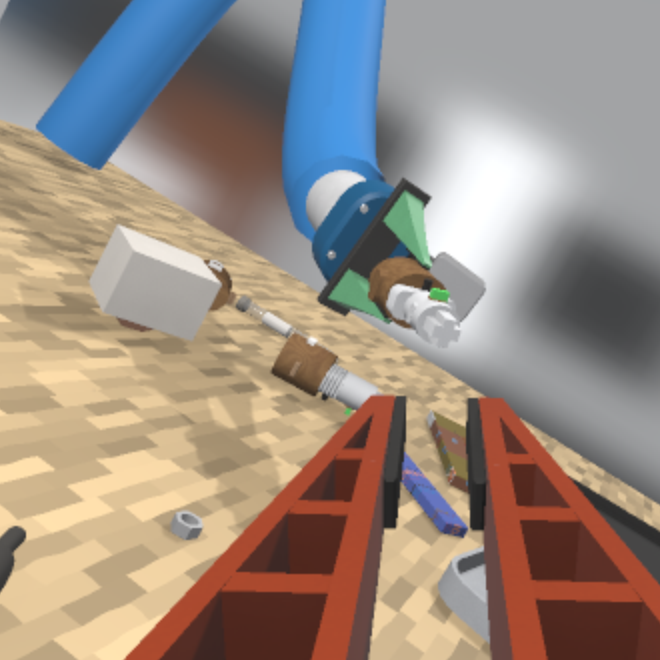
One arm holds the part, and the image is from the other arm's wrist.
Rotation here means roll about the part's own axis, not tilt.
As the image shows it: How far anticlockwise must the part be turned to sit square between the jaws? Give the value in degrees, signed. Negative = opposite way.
-17
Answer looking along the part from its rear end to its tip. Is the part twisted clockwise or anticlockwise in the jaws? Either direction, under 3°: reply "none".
Clockwise
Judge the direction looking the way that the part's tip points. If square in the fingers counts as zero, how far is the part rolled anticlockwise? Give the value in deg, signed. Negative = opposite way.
-17
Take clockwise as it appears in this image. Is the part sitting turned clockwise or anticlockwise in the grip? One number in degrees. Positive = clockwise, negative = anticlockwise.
-17
